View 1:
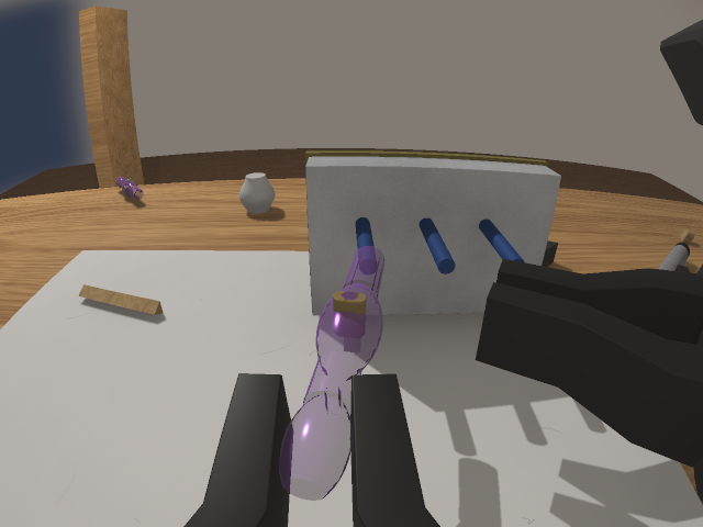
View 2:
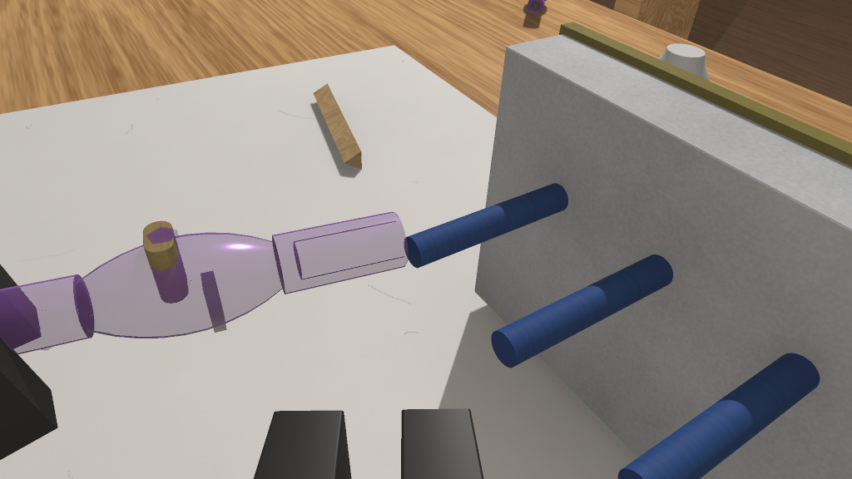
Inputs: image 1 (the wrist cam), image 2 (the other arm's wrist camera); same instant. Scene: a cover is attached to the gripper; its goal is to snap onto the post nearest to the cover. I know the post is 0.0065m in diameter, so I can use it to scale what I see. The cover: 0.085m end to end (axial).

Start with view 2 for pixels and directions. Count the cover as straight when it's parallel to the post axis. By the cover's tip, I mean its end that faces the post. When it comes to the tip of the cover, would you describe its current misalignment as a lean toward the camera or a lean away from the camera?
Toward
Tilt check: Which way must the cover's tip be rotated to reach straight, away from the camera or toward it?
The tip must be rotated 8° away from the camera.
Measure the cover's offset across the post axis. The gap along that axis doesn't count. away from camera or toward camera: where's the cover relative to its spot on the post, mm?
toward camera, 3.2 mm
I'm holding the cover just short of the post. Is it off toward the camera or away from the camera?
It's off toward the camera.
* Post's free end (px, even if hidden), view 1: (368,266)
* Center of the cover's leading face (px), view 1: (369,259)
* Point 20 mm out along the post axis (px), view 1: (372,298)
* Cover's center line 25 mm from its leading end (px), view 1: (358,300)
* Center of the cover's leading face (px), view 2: (398,239)
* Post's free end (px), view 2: (412,252)
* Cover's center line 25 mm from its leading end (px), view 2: (264,267)
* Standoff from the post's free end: 3.1 mm
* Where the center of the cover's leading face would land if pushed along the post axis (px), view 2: (413,234)
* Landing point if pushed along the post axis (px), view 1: (368,255)
